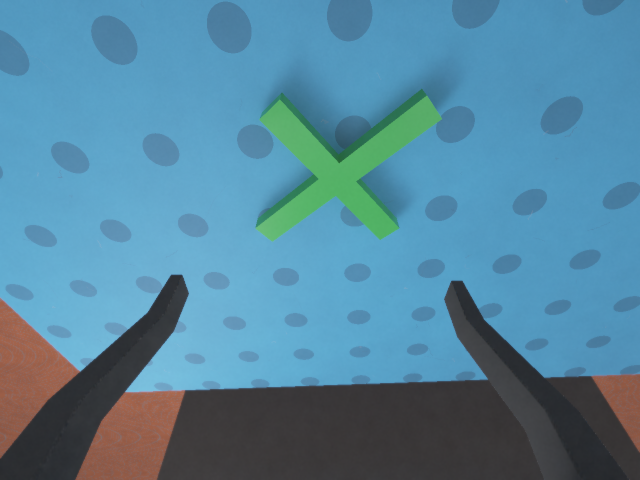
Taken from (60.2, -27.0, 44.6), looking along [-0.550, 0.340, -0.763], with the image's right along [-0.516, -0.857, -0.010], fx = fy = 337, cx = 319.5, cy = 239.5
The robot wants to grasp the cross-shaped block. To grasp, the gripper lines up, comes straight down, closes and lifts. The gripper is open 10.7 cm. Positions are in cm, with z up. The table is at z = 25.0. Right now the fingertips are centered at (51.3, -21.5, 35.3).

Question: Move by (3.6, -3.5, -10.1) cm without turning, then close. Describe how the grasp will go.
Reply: A finger catches its edge, and pushes it aside.

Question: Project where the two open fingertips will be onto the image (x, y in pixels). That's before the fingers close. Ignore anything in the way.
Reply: (241, 84) and (438, 89)
